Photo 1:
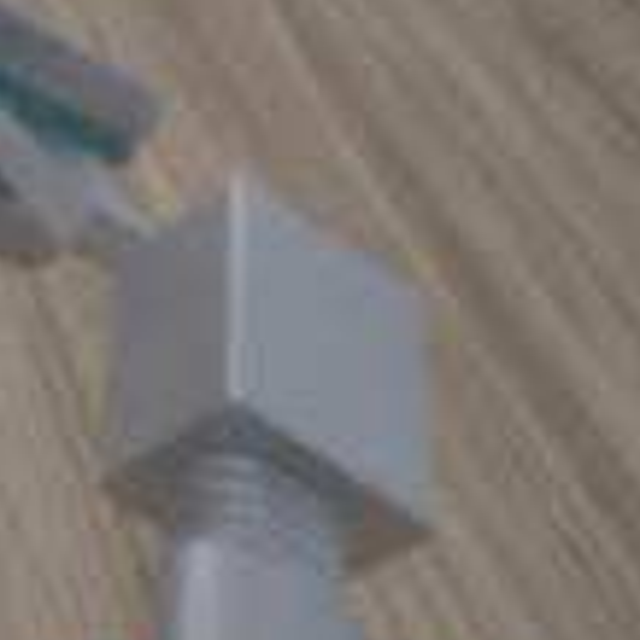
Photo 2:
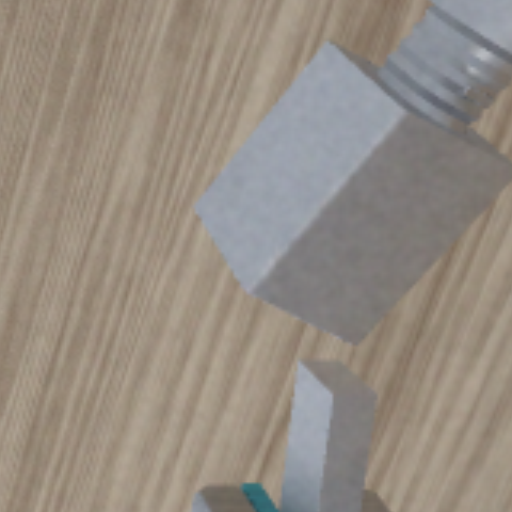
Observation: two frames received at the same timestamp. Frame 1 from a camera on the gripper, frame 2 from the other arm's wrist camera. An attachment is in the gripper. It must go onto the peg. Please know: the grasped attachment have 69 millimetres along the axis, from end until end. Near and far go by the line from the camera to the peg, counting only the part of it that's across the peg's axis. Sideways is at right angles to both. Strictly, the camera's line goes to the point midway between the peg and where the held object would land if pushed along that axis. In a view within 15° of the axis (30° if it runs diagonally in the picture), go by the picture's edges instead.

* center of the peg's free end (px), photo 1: (115, 246)
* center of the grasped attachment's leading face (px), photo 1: (263, 279)
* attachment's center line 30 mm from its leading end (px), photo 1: (259, 562)
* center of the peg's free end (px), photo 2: (336, 376)
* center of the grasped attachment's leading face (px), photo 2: (270, 273)
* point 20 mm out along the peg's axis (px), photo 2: (359, 207)
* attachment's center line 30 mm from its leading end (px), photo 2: (452, 63)
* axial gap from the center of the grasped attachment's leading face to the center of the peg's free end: 9.8 mm
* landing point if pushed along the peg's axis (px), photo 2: (261, 351)
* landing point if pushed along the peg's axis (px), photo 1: (209, 225)

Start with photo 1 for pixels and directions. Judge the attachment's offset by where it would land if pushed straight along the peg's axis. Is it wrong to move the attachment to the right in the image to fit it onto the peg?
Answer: Yes

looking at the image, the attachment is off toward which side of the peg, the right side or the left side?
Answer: the right side

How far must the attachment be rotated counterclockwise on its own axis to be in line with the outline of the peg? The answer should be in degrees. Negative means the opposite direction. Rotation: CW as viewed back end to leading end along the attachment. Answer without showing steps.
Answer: 1

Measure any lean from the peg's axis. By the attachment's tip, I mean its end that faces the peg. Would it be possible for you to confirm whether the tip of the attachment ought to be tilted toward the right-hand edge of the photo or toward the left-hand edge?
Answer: It ought to be tilted toward the left-hand edge.

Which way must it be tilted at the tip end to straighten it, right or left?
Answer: left

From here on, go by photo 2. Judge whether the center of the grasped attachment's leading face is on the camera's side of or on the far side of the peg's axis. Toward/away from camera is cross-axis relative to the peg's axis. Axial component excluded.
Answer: far side

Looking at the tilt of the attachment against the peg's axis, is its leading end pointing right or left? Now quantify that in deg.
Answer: left, 29 degrees

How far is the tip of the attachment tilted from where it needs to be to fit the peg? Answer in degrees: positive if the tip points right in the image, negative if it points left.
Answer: -29°
